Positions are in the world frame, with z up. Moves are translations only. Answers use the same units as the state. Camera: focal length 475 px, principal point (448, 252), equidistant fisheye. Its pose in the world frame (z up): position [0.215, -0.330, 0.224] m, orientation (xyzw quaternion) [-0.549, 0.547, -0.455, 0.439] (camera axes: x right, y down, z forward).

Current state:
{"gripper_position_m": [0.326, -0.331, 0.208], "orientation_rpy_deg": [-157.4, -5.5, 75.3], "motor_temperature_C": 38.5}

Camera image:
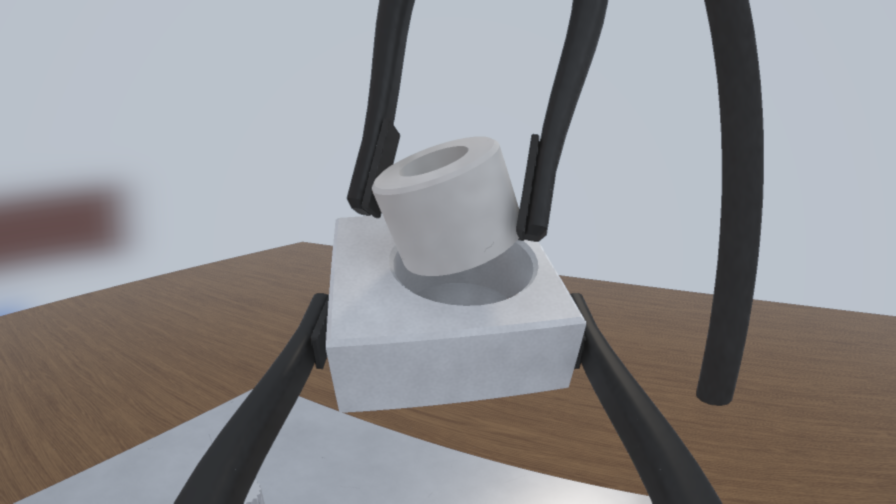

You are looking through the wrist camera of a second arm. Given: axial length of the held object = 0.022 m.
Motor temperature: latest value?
38.5 C
